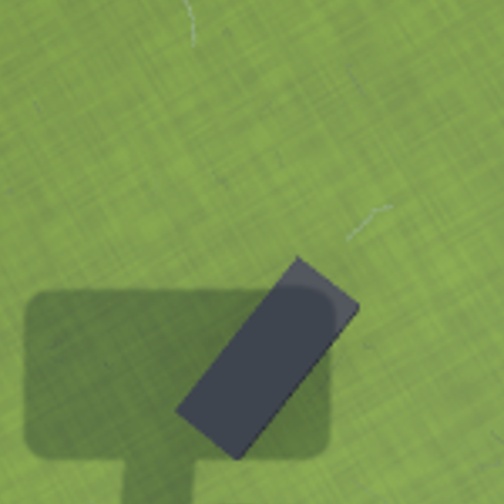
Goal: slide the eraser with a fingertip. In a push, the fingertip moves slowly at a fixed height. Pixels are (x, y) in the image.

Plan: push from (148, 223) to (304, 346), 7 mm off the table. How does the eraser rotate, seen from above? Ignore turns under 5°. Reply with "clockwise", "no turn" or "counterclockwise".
clockwise
